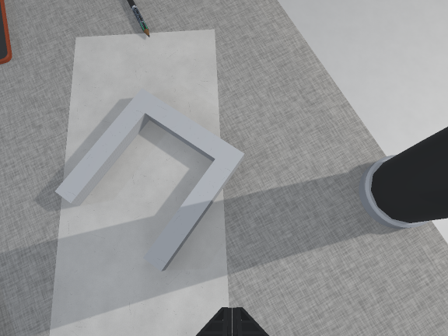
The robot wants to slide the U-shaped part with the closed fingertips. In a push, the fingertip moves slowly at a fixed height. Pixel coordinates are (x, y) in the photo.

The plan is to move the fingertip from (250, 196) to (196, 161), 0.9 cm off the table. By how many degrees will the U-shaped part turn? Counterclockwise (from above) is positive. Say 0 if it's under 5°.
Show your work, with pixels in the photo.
In the photo, it goes mostly left.
The center of mass is at (161, 163).
The push's line passes above the center of mass.
Pushing left, above the center of mass, turns it counterclockwise.
Answer: 8
